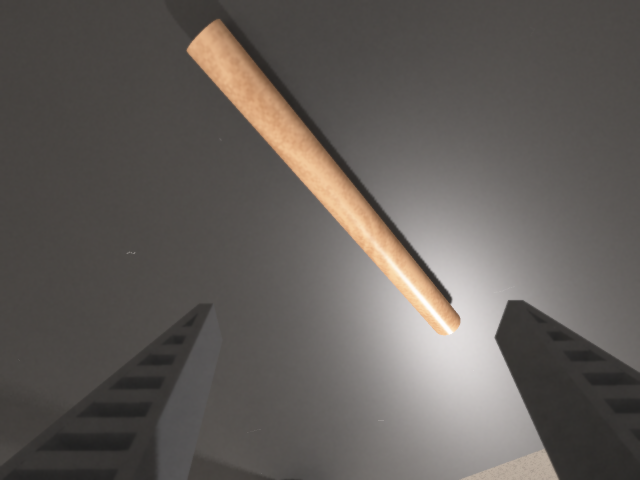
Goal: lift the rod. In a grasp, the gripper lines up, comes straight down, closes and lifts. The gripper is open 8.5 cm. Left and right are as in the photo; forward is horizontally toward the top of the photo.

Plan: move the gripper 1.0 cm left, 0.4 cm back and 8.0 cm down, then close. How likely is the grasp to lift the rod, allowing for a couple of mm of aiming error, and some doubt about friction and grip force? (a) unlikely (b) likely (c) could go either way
a

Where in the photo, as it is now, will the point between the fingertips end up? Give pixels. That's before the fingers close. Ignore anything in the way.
(324, 208)

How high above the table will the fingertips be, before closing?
1.2 cm

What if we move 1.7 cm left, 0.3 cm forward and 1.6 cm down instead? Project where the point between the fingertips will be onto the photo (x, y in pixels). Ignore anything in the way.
(305, 277)

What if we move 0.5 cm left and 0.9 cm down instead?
(342, 299)

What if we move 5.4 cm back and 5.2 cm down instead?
(343, 321)

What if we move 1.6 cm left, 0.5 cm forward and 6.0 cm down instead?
(309, 211)
